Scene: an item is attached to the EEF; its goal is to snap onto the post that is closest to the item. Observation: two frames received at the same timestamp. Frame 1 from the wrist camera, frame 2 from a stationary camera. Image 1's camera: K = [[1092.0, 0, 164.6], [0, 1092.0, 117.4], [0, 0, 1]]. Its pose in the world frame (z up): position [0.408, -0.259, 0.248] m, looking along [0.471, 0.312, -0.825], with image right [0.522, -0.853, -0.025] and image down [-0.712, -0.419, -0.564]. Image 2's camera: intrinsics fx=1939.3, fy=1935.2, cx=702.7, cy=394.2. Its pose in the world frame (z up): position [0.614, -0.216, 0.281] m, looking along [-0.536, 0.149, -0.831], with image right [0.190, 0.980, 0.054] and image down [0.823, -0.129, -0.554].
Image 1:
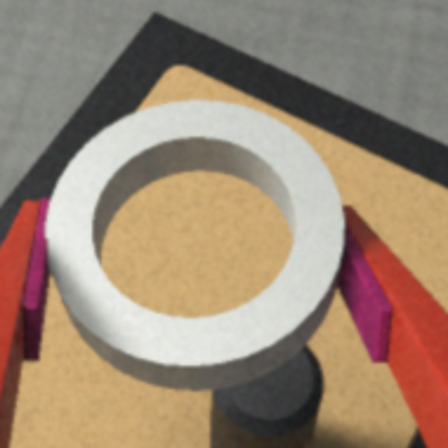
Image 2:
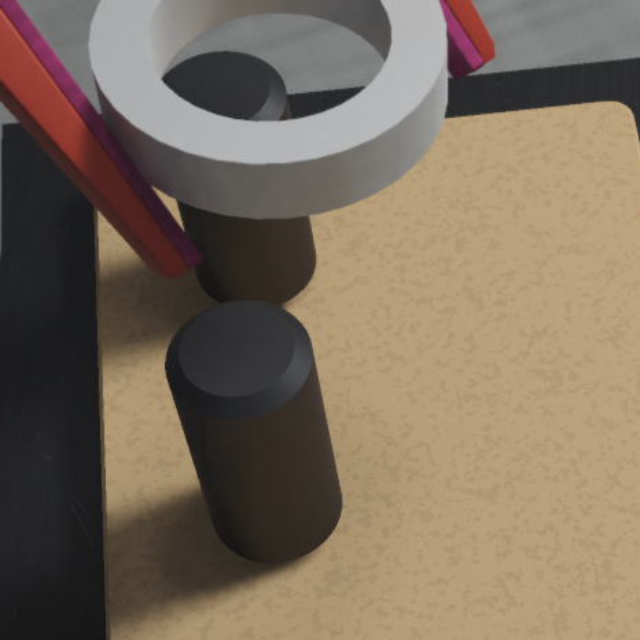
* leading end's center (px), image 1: (197, 254)
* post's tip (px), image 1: (268, 376)
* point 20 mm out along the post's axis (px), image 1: (275, 324)
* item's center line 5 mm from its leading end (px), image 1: (194, 236)
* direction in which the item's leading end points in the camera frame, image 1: [0.09, 0.56, 0.83]
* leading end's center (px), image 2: (276, 93)
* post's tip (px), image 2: (236, 349)
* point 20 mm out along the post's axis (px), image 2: (211, 250)
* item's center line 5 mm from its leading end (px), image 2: (273, 60)
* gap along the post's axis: 39.8 mm
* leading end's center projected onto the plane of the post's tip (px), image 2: (317, 308)
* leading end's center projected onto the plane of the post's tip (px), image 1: (197, 368)
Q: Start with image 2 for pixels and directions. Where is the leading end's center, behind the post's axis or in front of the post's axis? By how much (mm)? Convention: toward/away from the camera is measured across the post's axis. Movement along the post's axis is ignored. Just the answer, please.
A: 3.7 mm behind
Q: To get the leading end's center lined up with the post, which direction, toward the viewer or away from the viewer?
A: toward
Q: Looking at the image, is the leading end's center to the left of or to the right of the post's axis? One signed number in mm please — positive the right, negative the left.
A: +10.7
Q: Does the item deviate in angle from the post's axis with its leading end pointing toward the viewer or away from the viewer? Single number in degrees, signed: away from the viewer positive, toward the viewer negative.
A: -2
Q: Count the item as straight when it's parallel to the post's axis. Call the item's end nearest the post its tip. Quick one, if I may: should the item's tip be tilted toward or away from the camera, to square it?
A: Away
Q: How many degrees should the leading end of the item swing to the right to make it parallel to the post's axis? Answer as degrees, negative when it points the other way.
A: +3
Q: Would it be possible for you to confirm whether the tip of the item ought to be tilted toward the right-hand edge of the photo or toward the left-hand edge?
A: It ought to be tilted toward the right-hand edge.
